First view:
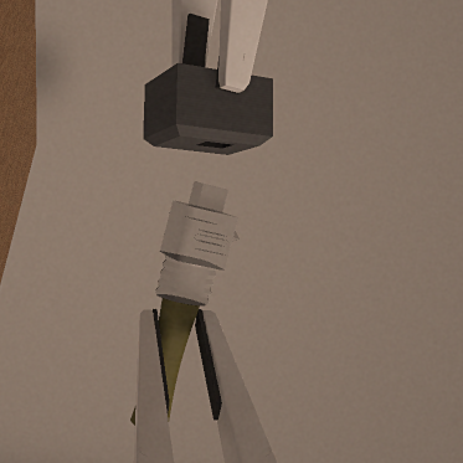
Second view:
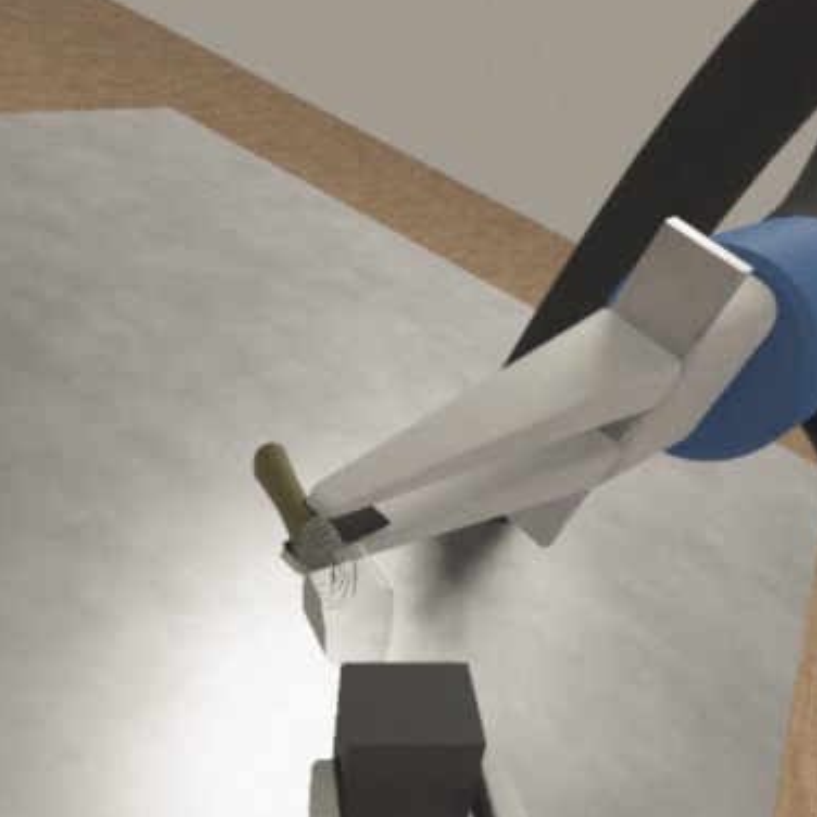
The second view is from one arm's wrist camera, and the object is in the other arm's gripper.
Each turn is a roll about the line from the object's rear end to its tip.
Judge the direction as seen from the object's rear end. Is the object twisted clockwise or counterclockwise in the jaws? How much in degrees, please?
17° clockwise
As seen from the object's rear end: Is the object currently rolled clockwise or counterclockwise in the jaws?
clockwise
